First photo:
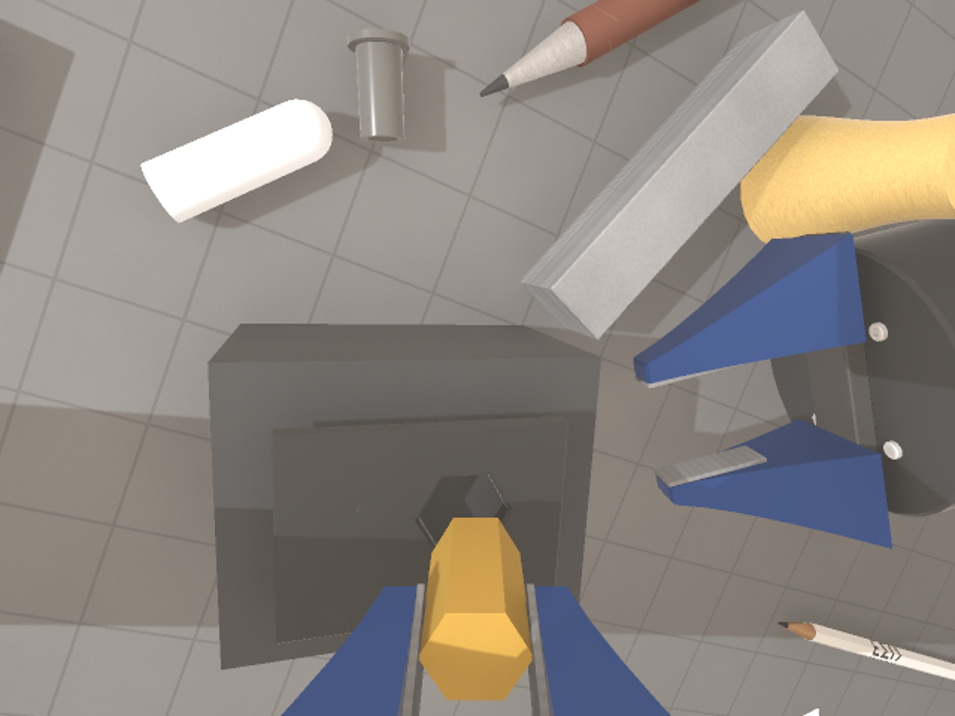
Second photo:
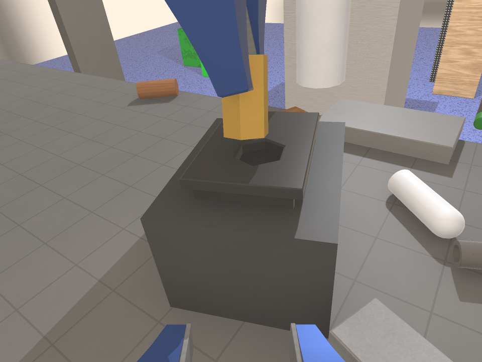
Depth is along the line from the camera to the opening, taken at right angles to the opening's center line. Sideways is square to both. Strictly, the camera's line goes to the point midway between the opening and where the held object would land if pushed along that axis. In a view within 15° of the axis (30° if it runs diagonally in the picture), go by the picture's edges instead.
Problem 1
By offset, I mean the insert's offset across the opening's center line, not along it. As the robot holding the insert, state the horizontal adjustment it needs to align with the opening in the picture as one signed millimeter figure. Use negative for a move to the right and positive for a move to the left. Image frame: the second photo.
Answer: -4.8 mm

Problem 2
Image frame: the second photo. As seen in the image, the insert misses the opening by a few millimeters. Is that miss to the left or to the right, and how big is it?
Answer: To the left, 4.8 mm

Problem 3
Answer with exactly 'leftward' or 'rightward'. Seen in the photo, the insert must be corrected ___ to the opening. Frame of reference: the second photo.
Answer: rightward

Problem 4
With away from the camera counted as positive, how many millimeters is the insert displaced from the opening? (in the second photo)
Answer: 0.8 mm

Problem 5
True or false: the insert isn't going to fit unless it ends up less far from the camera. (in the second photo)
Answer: True

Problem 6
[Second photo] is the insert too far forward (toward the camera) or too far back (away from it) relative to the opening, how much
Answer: too far back, 0.8 mm

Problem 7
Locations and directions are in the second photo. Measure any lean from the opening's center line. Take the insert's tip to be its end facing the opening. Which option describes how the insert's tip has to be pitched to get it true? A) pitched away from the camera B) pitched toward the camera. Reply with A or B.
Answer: A

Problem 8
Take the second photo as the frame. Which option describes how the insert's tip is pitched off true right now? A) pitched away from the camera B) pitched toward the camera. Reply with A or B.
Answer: B

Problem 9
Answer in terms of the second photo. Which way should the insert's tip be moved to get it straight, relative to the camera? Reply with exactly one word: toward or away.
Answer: away

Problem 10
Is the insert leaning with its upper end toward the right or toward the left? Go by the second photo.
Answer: Its upper end is leaning toward the right.

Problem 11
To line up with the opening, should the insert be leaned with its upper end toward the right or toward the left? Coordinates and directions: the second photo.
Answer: Its upper end should be leaned toward the left.
